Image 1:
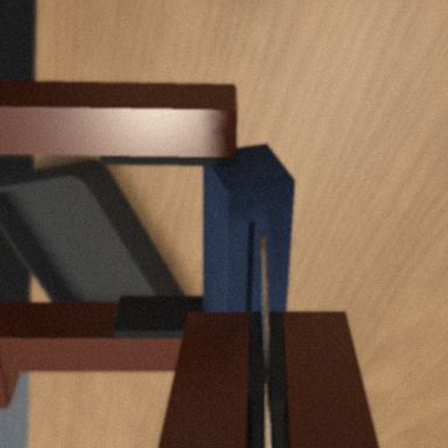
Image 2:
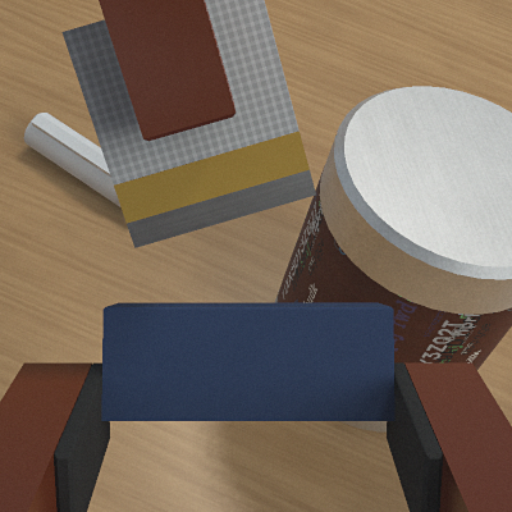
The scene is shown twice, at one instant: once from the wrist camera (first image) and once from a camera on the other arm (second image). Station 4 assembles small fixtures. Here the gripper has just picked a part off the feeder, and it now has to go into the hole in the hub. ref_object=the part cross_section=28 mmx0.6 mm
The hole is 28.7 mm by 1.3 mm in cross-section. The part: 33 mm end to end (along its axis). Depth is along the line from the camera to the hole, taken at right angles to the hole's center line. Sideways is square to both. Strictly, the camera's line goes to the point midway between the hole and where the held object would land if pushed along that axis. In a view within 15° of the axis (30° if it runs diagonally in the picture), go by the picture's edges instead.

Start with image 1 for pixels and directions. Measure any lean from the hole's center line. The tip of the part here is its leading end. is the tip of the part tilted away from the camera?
yes
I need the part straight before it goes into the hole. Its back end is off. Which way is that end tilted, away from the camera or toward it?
Toward the camera.
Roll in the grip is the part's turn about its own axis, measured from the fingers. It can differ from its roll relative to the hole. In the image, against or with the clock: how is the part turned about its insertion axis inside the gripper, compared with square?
against the clock
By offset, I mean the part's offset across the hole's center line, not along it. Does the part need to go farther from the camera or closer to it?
Farther from the camera, by 4.9 mm.
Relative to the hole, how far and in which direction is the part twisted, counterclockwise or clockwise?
It's twisted 2° counterclockwise.
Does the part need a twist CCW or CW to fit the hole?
It needs a 2° twist CW.
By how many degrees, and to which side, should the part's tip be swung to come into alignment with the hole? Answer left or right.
11 degrees, left
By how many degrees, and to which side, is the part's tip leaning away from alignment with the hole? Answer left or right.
11 degrees, right
